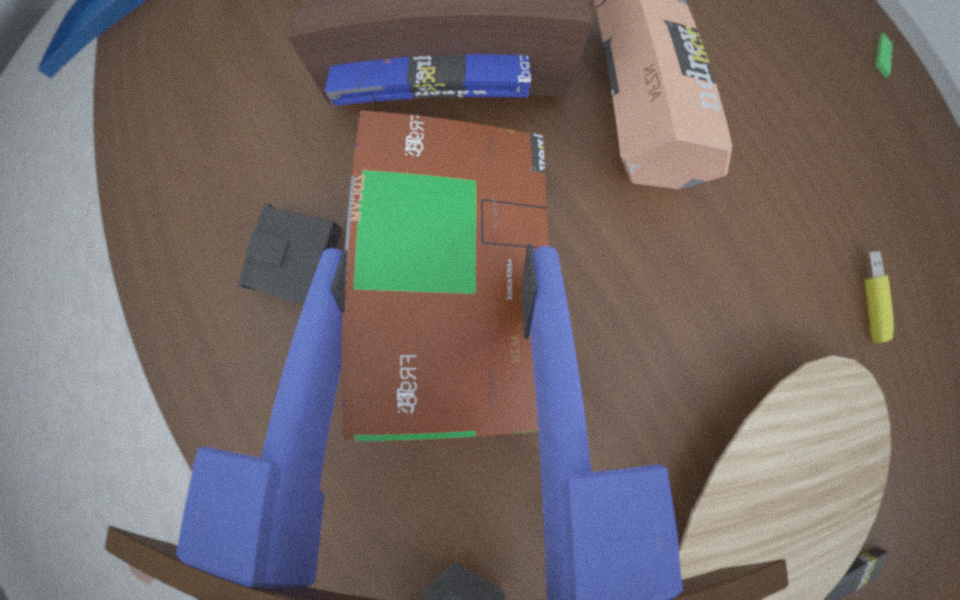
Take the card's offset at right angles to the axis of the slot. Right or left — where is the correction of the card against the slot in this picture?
Left
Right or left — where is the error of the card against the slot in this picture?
Right
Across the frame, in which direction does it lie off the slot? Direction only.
right
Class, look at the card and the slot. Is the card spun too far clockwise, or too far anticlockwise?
clockwise
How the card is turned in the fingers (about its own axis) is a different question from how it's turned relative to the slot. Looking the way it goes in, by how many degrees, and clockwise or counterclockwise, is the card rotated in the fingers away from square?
It's rotated 17° clockwise away from square.
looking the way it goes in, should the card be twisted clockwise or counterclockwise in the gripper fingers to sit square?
counterclockwise
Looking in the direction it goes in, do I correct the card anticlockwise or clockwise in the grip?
anticlockwise
